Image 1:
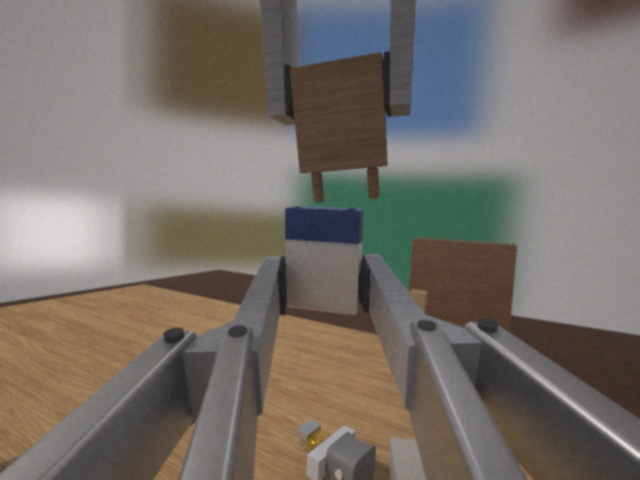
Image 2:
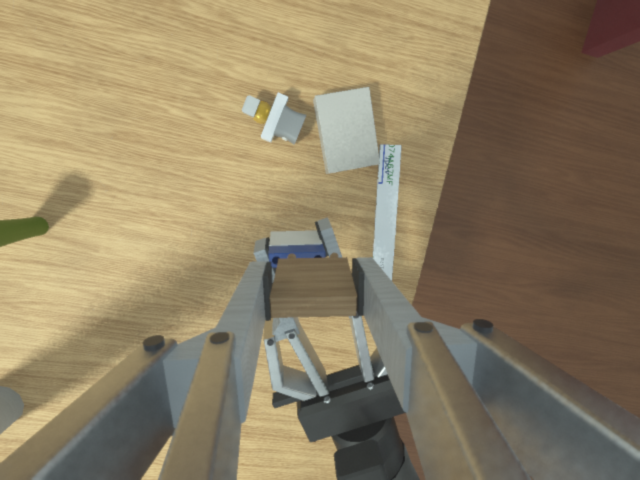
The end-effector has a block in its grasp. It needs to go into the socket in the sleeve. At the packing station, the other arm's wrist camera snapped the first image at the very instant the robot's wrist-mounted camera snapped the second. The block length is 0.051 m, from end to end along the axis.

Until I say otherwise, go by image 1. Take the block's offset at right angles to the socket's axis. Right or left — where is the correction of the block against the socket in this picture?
Left
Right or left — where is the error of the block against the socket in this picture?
Right
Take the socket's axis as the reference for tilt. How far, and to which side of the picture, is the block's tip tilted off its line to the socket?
5° to the right
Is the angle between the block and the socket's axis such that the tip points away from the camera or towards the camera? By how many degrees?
1° away
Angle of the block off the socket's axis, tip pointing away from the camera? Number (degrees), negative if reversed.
+1
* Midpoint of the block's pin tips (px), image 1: [345, 200]
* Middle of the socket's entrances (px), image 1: [324, 208]
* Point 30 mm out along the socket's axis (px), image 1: [324, 130]
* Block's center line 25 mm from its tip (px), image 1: [341, 135]
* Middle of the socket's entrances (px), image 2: [297, 259]
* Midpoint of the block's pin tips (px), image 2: [313, 256]
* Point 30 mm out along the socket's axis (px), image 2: [300, 283]
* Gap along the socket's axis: 3.2 mm
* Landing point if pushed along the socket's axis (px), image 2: [312, 254]
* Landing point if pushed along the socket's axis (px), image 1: [345, 208]
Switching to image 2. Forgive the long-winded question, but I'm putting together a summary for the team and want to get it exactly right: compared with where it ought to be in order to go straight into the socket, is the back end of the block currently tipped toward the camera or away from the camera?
Away
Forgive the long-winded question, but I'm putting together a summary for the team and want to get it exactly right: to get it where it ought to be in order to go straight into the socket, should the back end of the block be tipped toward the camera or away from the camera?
Toward
